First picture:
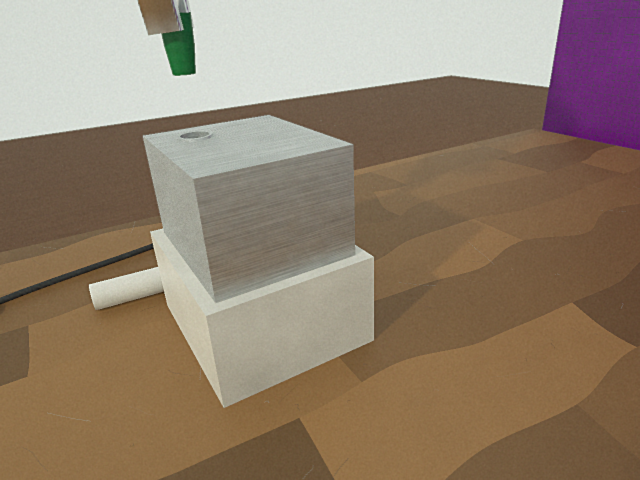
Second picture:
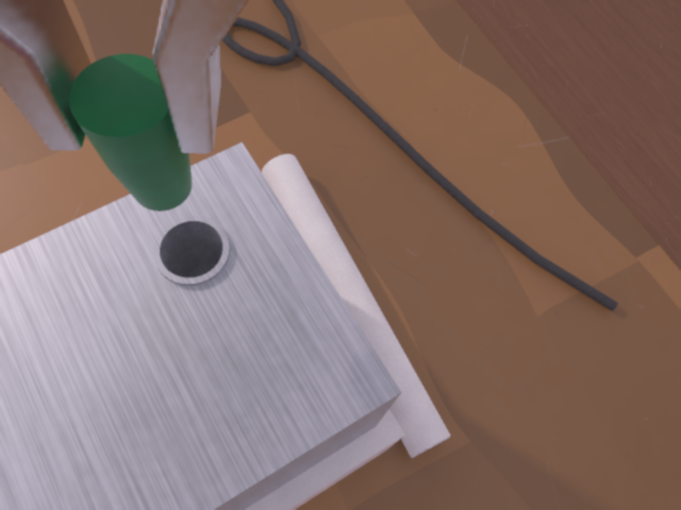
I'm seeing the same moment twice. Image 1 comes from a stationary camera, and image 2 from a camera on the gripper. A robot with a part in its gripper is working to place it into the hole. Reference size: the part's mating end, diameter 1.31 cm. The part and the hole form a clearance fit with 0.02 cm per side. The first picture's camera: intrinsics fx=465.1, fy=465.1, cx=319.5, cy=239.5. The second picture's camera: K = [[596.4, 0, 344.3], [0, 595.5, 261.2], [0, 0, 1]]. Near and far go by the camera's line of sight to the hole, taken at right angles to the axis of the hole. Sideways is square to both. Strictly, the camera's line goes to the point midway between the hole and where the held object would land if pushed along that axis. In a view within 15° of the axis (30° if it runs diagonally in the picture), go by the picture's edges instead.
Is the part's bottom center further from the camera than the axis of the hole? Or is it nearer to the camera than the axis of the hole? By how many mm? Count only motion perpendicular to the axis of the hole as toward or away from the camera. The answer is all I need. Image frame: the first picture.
0.0 mm
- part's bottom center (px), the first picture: [184, 74]
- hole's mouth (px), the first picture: [194, 134]
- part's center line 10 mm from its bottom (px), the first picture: [180, 50]
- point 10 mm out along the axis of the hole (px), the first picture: [191, 113]
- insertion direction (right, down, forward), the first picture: [0.05, 0.89, 0.44]
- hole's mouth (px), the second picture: [191, 248]
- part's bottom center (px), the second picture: [162, 185]
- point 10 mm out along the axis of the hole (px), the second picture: [182, 228]
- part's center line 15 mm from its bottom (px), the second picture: [140, 134]
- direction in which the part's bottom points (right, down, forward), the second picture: [-0.06, 0.39, 0.92]
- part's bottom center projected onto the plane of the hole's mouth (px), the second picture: [191, 248]
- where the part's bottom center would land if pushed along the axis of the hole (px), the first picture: [194, 134]
